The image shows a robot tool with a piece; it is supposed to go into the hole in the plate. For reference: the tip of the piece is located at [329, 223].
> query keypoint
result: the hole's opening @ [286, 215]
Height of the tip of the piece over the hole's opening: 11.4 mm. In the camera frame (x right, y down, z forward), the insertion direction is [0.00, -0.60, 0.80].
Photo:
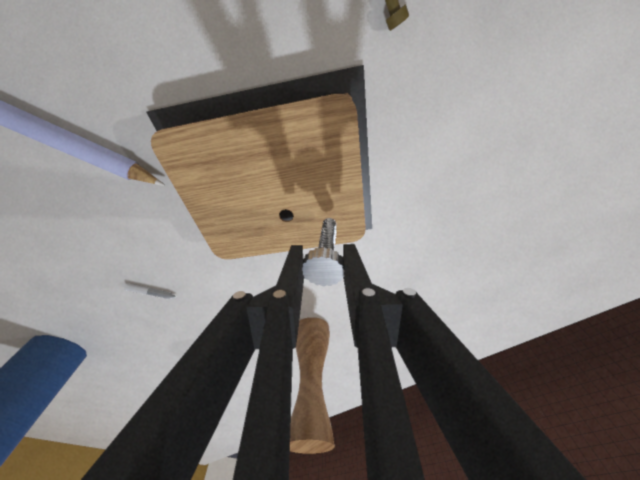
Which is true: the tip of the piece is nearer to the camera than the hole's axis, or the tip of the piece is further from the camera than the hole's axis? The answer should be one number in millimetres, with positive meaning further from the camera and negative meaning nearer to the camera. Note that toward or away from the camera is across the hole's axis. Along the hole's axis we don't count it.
-3.7
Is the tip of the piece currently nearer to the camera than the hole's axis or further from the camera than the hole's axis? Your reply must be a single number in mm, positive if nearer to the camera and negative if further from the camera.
3.7
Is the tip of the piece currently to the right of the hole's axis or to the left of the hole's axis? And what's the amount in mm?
right, 31.2 mm
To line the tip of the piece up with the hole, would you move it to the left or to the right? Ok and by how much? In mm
left, 31.2 mm
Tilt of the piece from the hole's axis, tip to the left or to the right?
right
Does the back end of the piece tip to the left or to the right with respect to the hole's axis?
left
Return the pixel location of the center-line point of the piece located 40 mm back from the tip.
[323, 264]
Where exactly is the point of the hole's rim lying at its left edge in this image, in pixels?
[278, 215]
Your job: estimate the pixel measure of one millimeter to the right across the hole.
1.4
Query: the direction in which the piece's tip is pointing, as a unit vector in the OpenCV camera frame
[0.11, -0.64, 0.76]
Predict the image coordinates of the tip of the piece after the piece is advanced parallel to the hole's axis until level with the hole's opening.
[329, 214]
